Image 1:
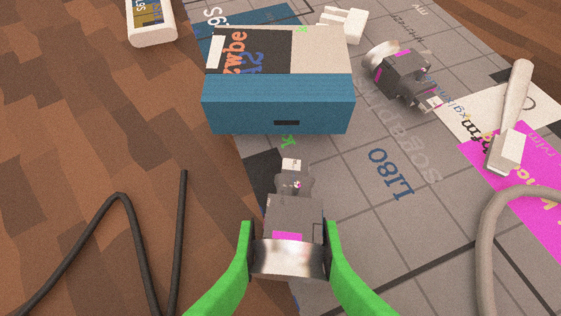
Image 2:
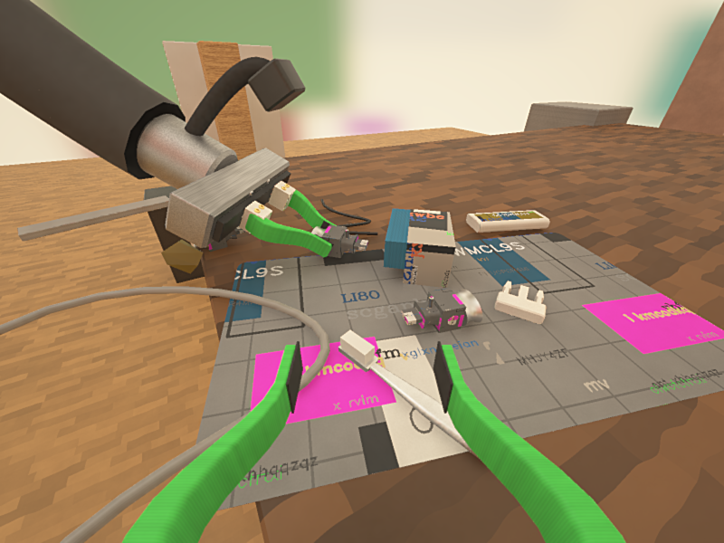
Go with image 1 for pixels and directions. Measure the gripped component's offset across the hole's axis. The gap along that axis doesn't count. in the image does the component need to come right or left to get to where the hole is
left

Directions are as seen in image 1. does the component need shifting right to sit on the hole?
no

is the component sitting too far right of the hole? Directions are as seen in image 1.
yes

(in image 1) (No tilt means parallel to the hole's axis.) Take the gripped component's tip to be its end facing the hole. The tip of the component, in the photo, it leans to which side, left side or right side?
right

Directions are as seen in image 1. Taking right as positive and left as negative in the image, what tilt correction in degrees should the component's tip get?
-5°

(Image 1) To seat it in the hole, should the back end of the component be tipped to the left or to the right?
right

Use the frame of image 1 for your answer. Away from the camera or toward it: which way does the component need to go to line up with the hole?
toward

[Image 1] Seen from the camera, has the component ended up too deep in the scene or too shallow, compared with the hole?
Too deep
